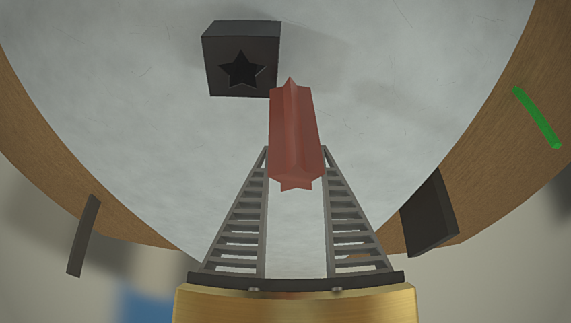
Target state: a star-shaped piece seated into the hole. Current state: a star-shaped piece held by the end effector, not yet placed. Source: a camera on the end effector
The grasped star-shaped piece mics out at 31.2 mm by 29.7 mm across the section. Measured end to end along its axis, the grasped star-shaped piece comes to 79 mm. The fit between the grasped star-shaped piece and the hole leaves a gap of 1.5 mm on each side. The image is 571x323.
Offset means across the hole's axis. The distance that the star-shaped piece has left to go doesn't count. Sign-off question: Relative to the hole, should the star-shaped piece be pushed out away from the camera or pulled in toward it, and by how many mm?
In toward the camera, 9.1 mm

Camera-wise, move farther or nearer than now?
Nearer
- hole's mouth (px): (241, 72)
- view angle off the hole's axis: 33 deg
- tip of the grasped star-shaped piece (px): (290, 93)
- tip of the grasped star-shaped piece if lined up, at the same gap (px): (240, 77)

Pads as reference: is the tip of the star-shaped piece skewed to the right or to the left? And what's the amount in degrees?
left, 3 deg
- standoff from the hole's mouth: 7.3 mm

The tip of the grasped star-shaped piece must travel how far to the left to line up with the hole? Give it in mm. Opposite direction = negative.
39.9
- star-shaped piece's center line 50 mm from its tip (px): (293, 141)

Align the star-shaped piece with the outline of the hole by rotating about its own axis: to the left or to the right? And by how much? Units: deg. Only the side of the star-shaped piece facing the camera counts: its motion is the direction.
right, 7 deg
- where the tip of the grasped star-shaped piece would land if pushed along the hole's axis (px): (290, 88)
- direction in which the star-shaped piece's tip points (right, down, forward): [-0.03, -0.81, 0.59]

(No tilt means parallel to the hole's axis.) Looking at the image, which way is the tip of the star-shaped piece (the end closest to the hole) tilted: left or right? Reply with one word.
left

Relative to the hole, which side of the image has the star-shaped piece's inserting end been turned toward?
Left
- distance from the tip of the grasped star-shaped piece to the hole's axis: 40.9 mm
